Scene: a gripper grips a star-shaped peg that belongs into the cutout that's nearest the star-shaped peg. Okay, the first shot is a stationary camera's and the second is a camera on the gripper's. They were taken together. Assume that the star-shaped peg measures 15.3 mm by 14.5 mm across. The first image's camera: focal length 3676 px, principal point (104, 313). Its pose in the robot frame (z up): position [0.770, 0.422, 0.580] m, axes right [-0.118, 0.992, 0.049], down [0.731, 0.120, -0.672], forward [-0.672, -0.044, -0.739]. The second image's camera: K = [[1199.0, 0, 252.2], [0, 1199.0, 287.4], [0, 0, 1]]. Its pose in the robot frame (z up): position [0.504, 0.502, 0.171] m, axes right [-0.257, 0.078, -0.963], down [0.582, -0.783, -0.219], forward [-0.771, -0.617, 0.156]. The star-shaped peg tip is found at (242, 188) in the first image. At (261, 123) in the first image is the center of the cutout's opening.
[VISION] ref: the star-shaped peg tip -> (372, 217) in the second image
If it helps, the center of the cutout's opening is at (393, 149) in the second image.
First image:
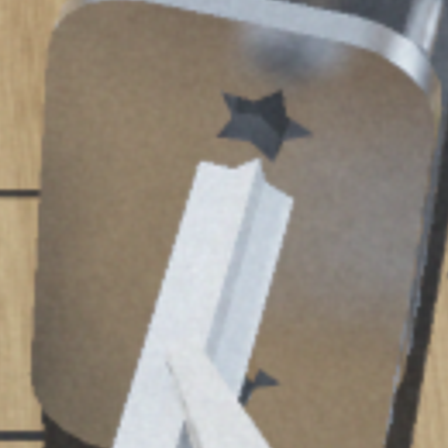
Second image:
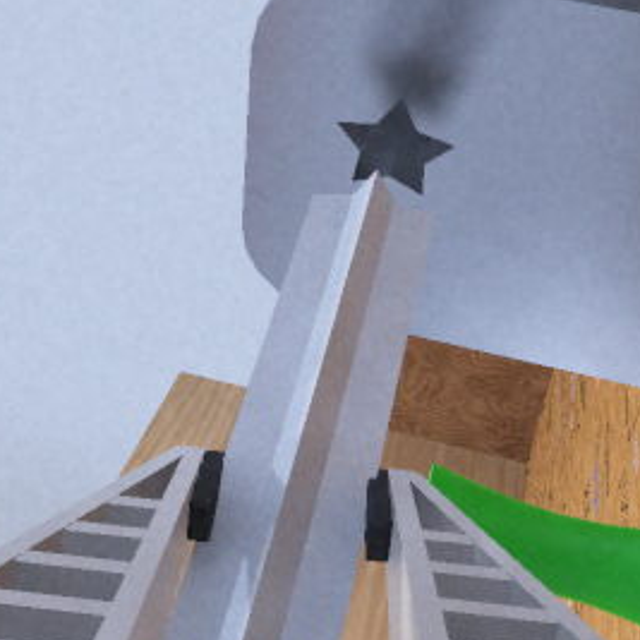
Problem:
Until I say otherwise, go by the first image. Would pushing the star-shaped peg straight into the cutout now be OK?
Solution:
Not yet. Twist the star-shaped peg 2.0 degrees clockwise, as seen from its back end. Then guide it straight in.
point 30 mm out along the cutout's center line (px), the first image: (217, 259)
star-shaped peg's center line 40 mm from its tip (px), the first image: (185, 382)
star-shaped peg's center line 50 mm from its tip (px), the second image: (281, 542)
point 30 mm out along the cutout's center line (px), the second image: (346, 303)
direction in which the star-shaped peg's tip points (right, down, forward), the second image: [0.25, -0.67, 0.70]
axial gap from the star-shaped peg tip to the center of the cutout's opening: 14.5 mm
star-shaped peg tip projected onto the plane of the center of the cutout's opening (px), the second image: (393, 148)
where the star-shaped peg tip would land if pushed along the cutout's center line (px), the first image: (262, 123)
